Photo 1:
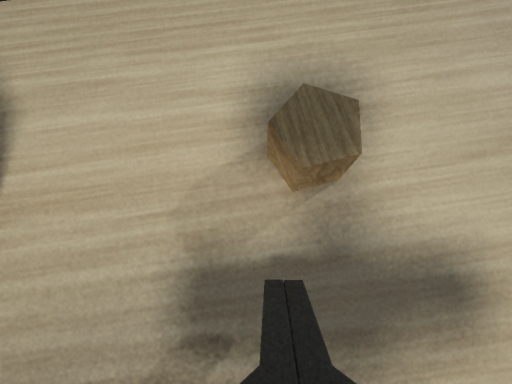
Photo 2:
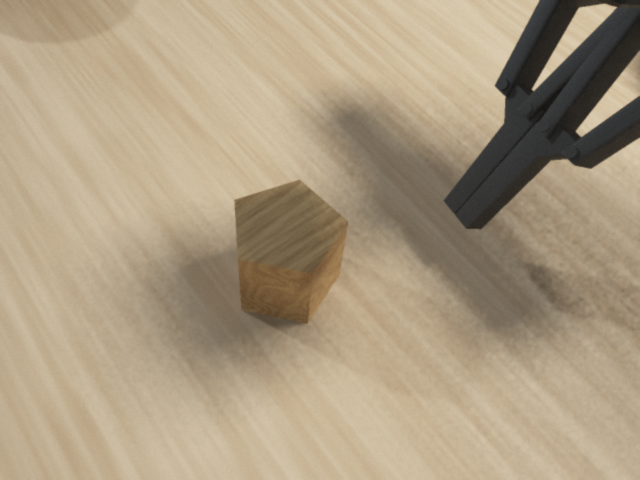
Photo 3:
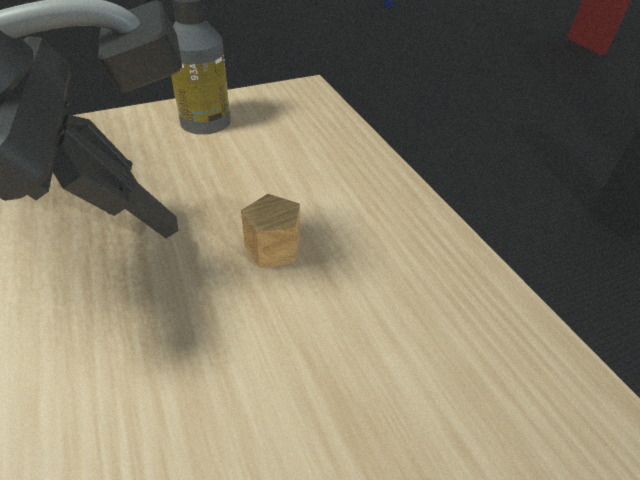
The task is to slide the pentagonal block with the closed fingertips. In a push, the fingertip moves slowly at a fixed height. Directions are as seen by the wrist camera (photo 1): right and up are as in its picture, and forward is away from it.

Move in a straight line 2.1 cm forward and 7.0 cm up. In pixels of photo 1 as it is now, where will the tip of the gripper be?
(279, 144)

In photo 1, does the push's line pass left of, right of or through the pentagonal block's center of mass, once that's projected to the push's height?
Left of it

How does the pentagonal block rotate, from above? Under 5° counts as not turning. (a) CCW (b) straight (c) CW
c

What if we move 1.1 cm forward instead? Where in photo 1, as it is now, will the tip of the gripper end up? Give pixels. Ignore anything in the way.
(281, 282)
